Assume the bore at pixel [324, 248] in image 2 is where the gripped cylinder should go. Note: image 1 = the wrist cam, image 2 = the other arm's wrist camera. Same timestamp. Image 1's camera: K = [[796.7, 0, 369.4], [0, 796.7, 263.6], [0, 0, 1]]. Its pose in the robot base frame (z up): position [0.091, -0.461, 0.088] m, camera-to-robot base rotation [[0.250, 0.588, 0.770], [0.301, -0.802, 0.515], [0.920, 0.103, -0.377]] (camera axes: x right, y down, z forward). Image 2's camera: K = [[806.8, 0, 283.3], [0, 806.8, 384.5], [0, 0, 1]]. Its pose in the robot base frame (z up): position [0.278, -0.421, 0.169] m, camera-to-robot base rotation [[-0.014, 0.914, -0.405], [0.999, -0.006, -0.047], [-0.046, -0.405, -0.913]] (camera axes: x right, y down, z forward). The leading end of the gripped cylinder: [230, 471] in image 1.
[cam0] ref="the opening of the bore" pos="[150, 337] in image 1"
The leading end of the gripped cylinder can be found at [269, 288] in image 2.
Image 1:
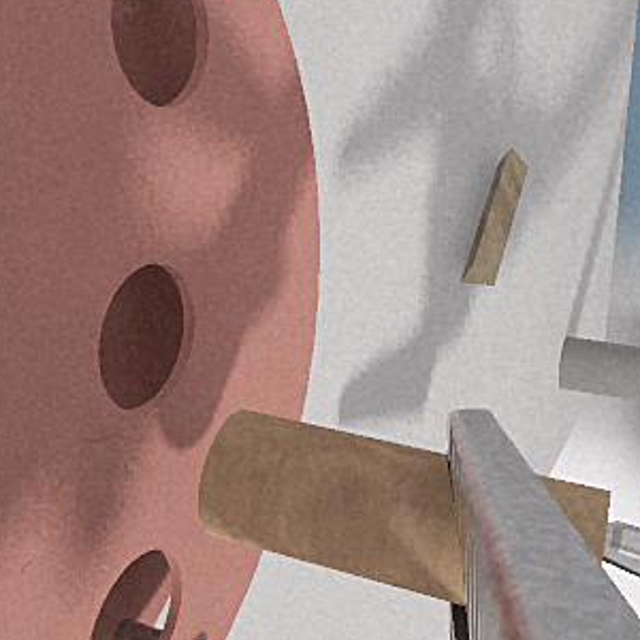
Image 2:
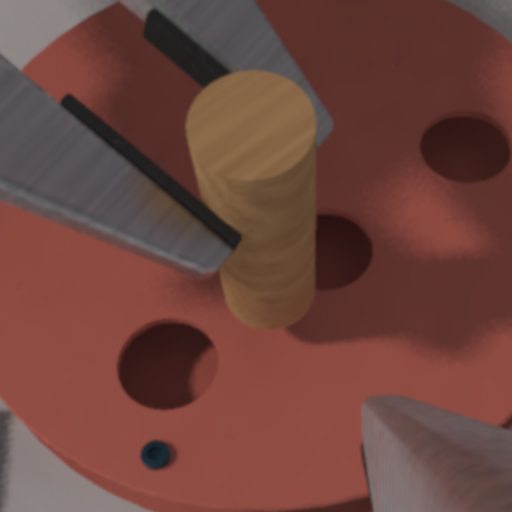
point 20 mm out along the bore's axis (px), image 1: [272, 358]
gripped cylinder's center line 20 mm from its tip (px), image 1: [358, 503]
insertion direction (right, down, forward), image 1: [-0.92, -0.10, 0.38]
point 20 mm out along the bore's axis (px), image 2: [324, 192]
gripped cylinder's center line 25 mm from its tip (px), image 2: [262, 225]
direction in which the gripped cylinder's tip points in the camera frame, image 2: [0.03, 0.32, 0.95]
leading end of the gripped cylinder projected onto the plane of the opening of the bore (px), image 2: [272, 314]
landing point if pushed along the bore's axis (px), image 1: [168, 456]

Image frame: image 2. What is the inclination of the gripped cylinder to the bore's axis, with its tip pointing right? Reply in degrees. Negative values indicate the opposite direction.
-1

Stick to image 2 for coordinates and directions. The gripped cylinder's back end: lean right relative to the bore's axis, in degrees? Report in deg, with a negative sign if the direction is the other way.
1

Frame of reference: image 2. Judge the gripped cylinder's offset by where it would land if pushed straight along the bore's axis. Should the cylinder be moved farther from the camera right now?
Yes

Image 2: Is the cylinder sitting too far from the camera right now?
No

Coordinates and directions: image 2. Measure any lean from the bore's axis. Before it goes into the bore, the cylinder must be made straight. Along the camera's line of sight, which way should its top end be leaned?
Away from the camera

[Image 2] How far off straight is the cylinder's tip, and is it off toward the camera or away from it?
5°, away from the camera

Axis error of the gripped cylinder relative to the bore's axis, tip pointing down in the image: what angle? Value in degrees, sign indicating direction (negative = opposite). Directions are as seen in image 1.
-1

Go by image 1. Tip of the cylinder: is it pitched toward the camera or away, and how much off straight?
Toward, 5°
